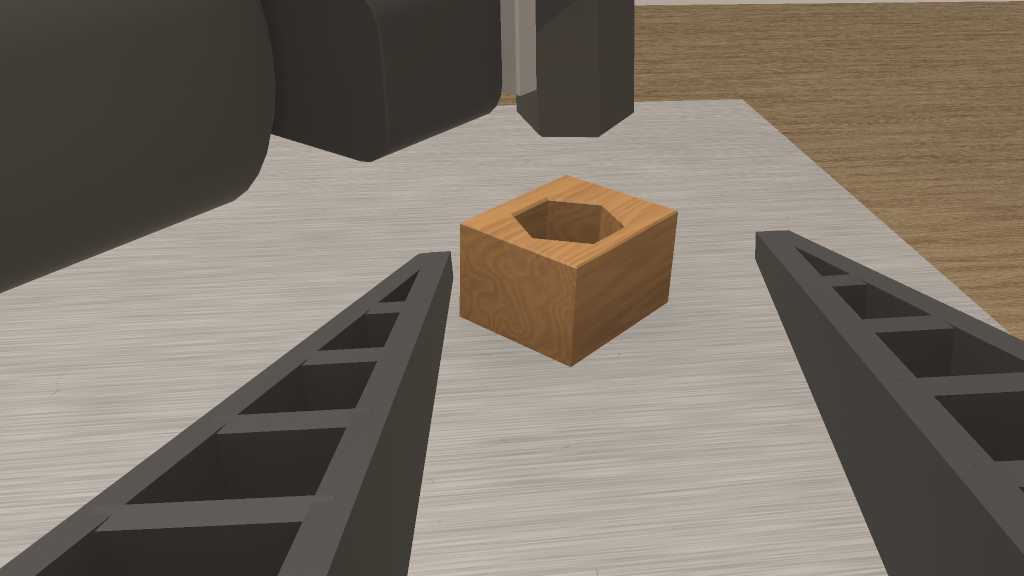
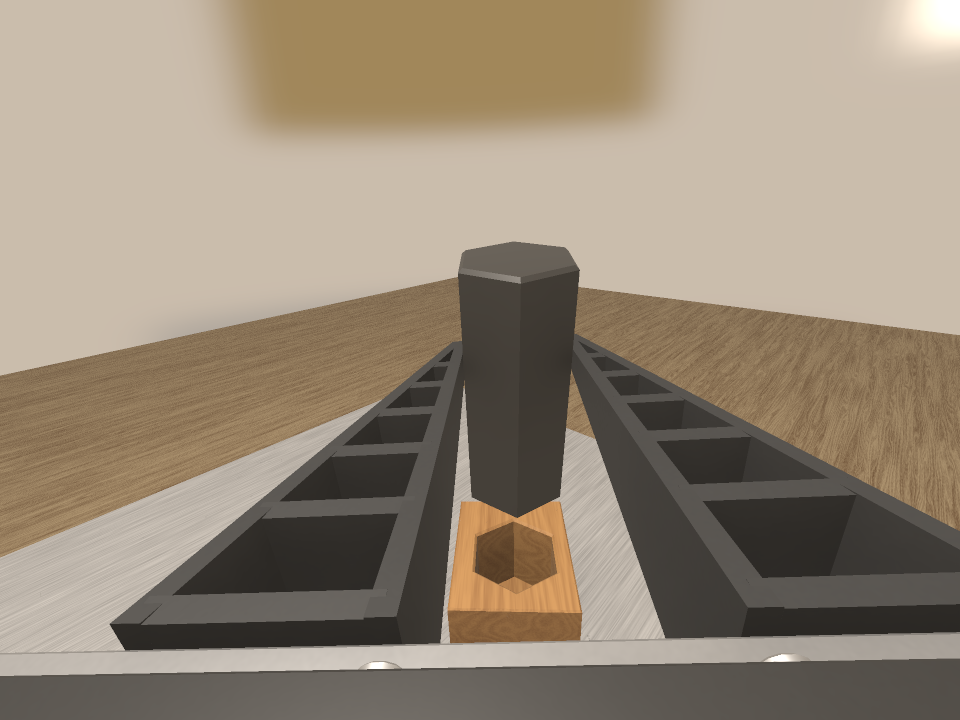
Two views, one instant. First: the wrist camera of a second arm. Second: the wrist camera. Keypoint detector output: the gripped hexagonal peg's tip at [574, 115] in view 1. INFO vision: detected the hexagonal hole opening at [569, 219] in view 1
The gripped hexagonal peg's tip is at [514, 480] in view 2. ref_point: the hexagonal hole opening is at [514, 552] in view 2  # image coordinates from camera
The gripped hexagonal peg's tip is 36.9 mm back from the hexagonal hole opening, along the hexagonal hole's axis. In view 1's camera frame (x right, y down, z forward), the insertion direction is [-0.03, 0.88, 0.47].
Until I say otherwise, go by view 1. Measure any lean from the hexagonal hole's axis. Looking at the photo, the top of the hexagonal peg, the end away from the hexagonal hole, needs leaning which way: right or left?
right
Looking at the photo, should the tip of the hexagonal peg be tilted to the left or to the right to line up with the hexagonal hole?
To the left.
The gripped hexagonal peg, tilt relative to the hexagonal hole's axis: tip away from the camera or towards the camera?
away
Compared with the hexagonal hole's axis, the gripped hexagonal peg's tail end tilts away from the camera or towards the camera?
towards
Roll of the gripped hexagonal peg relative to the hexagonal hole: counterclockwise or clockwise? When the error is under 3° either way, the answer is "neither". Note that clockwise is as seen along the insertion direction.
neither
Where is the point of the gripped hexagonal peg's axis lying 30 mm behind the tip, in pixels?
[572, 26]
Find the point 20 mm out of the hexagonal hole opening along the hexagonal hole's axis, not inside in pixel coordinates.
[572, 164]
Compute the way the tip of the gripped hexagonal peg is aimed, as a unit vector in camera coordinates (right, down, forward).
[0.06, 0.81, 0.58]
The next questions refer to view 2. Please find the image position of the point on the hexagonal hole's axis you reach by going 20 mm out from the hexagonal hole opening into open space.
[514, 514]
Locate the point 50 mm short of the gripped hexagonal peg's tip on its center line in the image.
[515, 372]
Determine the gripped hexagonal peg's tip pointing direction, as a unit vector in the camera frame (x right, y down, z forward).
[0.04, 0.87, 0.50]
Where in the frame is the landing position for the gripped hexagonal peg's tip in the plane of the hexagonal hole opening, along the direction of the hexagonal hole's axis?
[514, 552]
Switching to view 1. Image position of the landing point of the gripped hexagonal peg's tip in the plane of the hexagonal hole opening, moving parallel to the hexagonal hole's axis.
[569, 219]
